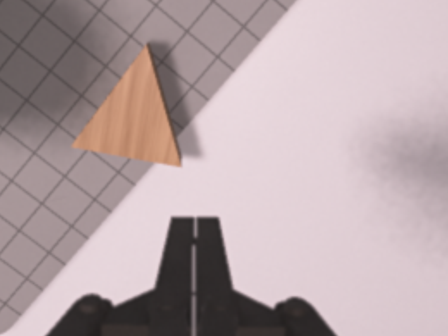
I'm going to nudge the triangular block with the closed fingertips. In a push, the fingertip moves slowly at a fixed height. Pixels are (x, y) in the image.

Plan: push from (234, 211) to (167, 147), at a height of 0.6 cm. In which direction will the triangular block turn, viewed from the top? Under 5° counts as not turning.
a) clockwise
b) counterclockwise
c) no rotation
c
